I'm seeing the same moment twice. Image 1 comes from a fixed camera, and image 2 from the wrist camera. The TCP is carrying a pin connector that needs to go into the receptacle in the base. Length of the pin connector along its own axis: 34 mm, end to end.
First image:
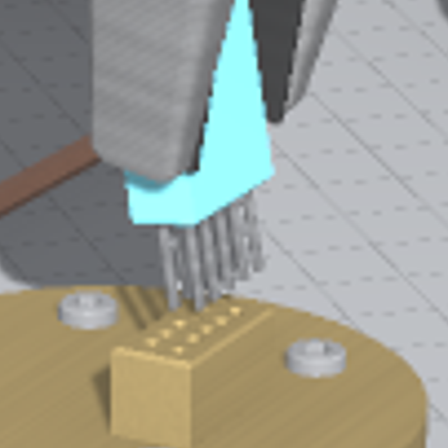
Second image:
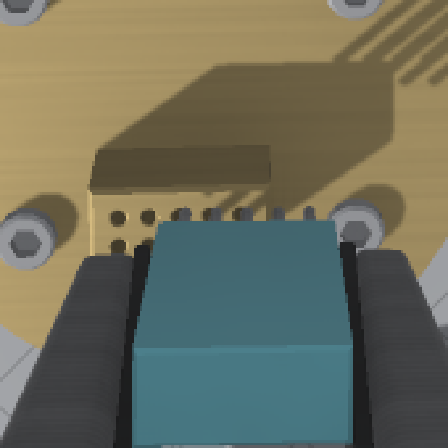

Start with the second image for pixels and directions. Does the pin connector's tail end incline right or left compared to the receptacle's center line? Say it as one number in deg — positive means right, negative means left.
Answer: -1

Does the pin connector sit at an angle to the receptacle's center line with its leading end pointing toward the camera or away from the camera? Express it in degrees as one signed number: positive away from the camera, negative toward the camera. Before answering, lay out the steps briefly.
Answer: If it were straight, the pin connector would be seen about 27° from end-on
It's seen about 17° from end-on
Its tail end leans 27 - 17 = 10° toward the camera, so its leading end points away from the camera
So: 10

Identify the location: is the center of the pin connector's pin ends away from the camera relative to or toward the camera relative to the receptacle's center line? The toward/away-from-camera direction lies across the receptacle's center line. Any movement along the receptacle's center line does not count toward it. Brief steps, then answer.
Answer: The second image: leading end at [247, 228], receptacle at [180, 230]
The first image: leading end at [216, 288], receptacle at [194, 327]
Let g be the gap along the axis, d the offset away from the second image's camera, and s the offset to the right in the second image
s ≈ 5.5 mm
In the second image it looks -0.5 mm out along the axis: 0.46 g + 0.89 d - 0.04 s = -0.5
In the first image it looks 3.3 mm out along the axis: 0.93 g - 0.19 d + 0.31 s = 3.3
Solving: g = 1.5 mm, d = -1.1 mm
So: Toward

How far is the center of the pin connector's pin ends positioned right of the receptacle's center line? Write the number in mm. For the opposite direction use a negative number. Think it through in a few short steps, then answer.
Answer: Leading end at [247, 228], receptacle at [180, 230]
Gap along the axis ≈ 1.5 mm
Pushed straight in, it lands at [247, 219]
Its miss has a component of 66.6 px right
Scale that way ≈ 12.01 px/mm
Offset = 66.6 / 12.01 = 5.5 mm
So: 5.5
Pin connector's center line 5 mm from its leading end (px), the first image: [208, 232]
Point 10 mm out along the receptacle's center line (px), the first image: [196, 216]
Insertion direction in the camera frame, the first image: [-0.02, 0.94, 0.35]
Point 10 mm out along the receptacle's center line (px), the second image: [174, 293]
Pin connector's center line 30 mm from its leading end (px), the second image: [243, 372]
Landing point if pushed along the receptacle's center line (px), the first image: [216, 305]
